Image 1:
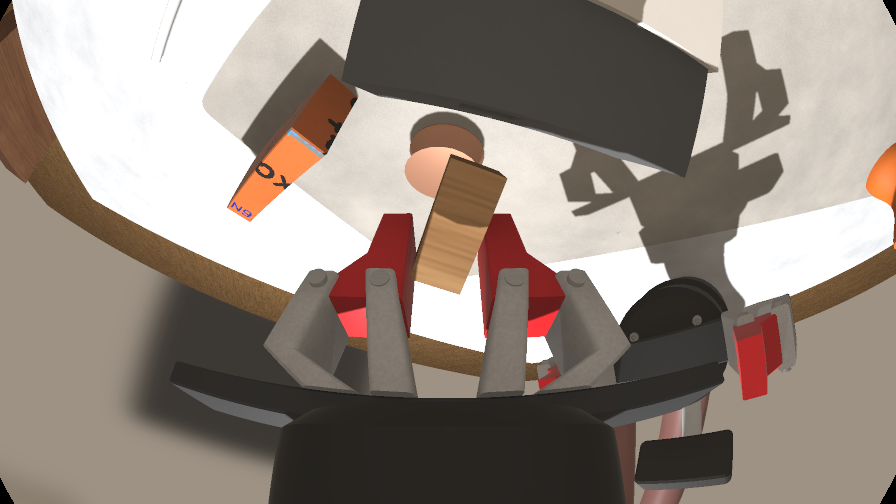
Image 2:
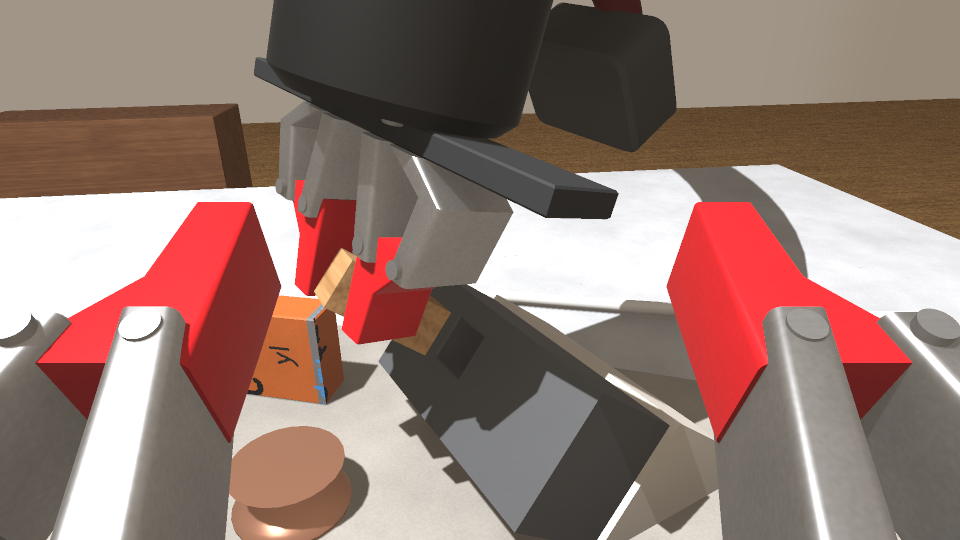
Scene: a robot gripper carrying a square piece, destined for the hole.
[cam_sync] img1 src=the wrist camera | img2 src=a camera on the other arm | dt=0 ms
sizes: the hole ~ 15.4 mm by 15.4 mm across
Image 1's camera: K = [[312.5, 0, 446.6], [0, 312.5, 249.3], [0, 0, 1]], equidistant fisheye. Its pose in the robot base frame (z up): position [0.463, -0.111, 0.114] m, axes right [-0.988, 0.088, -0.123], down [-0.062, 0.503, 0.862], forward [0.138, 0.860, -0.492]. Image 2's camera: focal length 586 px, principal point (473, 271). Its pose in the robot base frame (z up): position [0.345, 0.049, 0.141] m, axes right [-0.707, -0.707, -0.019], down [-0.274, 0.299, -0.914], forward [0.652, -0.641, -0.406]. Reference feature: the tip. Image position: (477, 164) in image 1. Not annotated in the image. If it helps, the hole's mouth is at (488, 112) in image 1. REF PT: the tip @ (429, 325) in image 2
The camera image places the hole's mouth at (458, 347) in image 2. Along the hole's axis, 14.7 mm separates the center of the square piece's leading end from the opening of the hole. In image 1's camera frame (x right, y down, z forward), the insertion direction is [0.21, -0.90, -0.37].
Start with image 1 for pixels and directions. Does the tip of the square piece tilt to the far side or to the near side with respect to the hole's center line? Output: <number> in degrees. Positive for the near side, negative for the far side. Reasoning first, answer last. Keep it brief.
If it were straight, the square piece would be seen about 95° from end-on
It's seen about 94° from end-on
Its tail end leans 95 - 94 = 1° to the near side, so its tip points to the far side
Final answer: -1
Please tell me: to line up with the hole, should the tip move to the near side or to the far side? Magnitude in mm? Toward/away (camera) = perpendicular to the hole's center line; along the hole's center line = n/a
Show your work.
Image 1: tip at (477, 164), hole at (488, 112)
Image 2: tip at (429, 325), hole at (458, 347)
Let g be the gap along the axis, d the offset away from image 1's camera, and s the offset to the right in image 1
s ≈ 0.4 mm
In image 1 it looks 14.5 mm out along the axis: 1.0 g + 0.08 d = 14.5
In image 2 it looks -2.3 mm across the axis (down is positive): 1.0 d + 0.08 s = -2.3
Solving: g = 14.7 mm, d = -2.3 mm
Final answer: 2.3 mm to the far side
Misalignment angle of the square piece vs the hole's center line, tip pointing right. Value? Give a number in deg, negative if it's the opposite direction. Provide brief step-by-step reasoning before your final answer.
Tip at (477, 164)
30 mm back along its center line: (440, 262)
If it were straight, that would be at (452, 265)
The difference has a component of 12.5 px left
At about 3.4 px/mm, that's 12.5 / 3.4 = 3.7 mm
Its tail end leans asin(3.7 / 30) = 7° that way, so its tip points right
Final answer: 7
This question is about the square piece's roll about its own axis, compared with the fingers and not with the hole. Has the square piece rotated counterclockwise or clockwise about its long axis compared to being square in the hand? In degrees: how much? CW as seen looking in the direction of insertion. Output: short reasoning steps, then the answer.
Across its tip, its midline runs from (450, 155) to (502, 174)
Square in the fingers, that would run from (450, 155) to (502, 174)
So it's rolled about 0°
Final answer: 0°
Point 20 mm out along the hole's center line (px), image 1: (471, 182)
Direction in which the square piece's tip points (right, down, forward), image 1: [0.33, -0.88, -0.35]
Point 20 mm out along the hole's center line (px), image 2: (412, 325)
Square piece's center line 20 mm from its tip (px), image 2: (375, 297)
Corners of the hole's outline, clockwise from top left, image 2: (459, 317), (483, 337), (457, 378), (435, 356)
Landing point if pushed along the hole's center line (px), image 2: (462, 340)
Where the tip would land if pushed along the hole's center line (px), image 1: (489, 111)
